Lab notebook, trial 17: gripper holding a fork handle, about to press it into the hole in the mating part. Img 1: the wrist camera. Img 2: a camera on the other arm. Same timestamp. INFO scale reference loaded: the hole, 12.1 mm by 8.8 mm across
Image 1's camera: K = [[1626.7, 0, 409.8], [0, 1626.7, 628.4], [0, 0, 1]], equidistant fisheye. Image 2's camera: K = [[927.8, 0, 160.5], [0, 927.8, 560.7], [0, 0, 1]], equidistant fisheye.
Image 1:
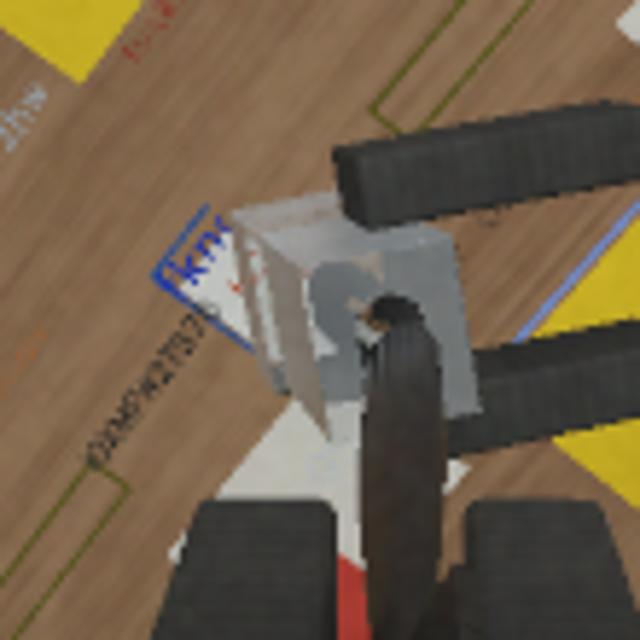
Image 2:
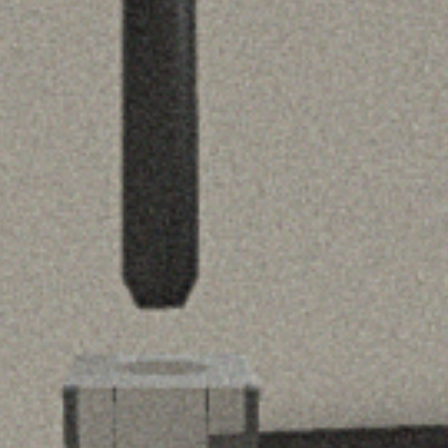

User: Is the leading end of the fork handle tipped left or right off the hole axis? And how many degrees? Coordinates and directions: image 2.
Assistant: right, 0.3 degrees
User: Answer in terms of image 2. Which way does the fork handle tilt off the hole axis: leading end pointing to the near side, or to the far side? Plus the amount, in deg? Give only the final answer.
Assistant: near side, 13.4 degrees
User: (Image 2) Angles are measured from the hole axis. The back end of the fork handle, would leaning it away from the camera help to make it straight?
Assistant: No
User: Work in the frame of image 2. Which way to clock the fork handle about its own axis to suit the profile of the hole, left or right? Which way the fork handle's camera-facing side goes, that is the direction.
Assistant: right
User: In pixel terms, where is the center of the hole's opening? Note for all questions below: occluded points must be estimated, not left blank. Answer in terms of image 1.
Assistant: (393, 341)
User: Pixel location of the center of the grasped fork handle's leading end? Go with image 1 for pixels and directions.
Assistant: (402, 354)
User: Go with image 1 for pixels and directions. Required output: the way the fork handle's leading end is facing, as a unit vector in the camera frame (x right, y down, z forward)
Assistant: [-0.01, -0.40, 0.92]
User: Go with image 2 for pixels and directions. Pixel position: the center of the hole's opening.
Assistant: (160, 367)
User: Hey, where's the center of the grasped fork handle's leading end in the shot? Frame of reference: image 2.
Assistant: (160, 308)
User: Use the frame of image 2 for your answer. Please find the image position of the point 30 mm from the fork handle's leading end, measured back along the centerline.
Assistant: (159, 81)
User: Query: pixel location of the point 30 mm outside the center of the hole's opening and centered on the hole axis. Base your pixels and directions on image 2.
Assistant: (160, 128)
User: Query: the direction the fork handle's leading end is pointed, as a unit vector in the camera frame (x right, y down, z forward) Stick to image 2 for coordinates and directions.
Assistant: [0.01, 0.98, 0.19]
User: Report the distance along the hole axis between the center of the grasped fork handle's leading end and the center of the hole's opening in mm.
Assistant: 7.5 mm
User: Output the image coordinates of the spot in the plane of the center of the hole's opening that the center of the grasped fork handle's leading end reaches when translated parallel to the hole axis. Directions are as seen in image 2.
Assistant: (160, 366)
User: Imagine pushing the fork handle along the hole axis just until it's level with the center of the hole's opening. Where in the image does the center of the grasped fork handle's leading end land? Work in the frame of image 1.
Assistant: (388, 343)
